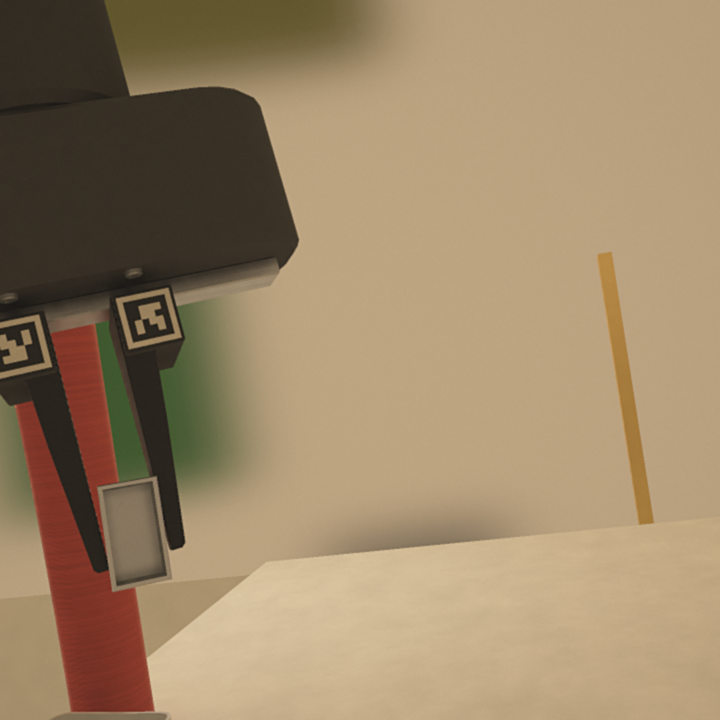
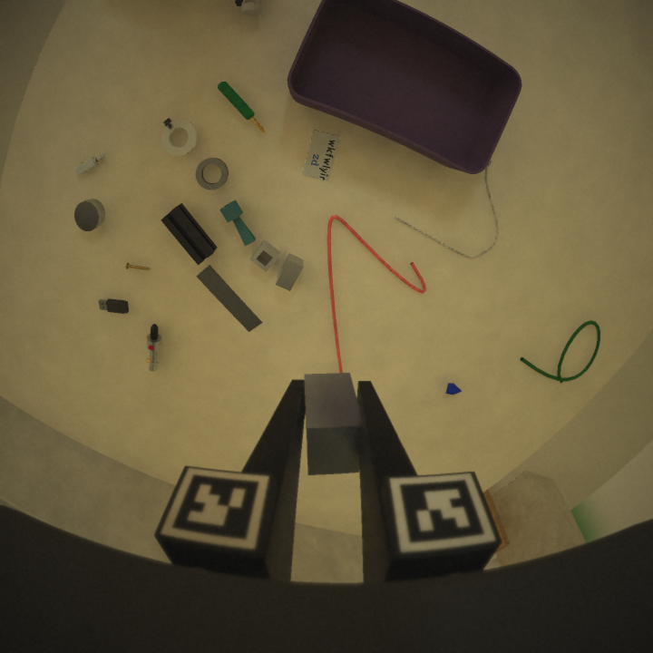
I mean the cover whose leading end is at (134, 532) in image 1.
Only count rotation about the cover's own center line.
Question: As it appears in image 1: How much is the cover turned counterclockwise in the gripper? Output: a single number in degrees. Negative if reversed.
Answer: -6

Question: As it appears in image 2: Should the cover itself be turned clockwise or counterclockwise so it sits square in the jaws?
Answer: clockwise
